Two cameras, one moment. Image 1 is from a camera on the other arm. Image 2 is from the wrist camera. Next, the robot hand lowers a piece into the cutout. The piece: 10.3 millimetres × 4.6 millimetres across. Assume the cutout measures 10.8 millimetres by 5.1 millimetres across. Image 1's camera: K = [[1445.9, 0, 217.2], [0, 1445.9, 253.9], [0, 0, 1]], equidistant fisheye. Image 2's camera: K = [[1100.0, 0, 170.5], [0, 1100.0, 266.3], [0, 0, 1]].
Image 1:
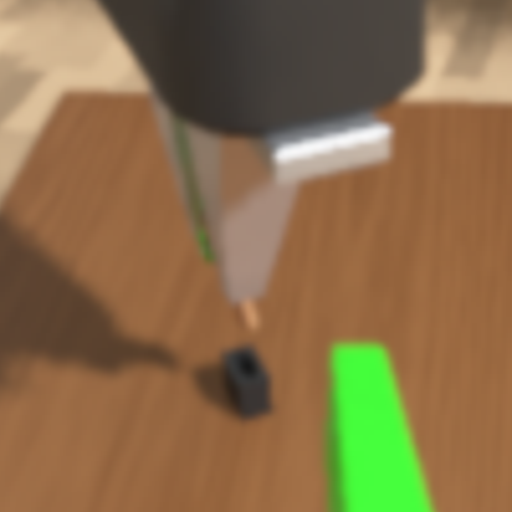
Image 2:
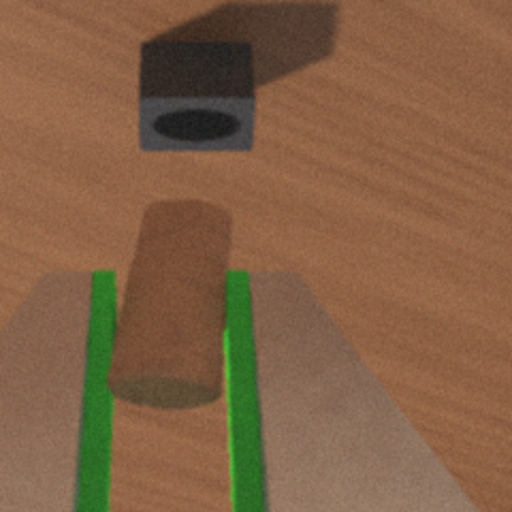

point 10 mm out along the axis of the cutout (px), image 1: x=243, y=331
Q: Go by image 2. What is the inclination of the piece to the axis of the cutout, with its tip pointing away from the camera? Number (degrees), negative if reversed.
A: +13
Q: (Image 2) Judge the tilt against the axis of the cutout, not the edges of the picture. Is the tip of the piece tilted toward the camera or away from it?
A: away
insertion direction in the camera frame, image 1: [0.07, 0.82, 0.57]
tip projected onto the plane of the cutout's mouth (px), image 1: x=249, y=366
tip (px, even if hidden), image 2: x=186, y=215
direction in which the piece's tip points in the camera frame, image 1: [0.26, 0.70, 0.66]
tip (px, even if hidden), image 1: x=246, y=317
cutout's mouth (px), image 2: x=196, y=125
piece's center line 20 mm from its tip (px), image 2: x=172, y=320
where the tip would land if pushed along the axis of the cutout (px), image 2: x=185, y=129
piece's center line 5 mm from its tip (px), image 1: x=240, y=302
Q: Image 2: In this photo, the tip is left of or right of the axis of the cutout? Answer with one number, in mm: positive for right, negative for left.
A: -1.4
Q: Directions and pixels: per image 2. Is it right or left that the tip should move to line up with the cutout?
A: right
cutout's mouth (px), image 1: x=245, y=364
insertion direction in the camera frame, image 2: [0.00, -0.73, 0.69]
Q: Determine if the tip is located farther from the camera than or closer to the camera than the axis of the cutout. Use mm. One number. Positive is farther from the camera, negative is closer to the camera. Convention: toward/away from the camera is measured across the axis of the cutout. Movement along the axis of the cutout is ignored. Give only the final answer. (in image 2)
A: +0.6
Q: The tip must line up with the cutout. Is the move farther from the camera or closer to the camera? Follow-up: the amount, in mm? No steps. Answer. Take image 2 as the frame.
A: 0.6 mm closer
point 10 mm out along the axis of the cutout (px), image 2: x=198, y=181
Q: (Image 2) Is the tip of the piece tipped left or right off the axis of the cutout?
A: right
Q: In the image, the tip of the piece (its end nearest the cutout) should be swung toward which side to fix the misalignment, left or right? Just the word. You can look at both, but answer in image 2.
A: left
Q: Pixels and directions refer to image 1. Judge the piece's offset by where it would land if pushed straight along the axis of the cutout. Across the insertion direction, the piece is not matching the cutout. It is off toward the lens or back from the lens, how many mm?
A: Toward the lens, 1.1 mm.
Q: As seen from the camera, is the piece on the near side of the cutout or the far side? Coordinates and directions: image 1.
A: near
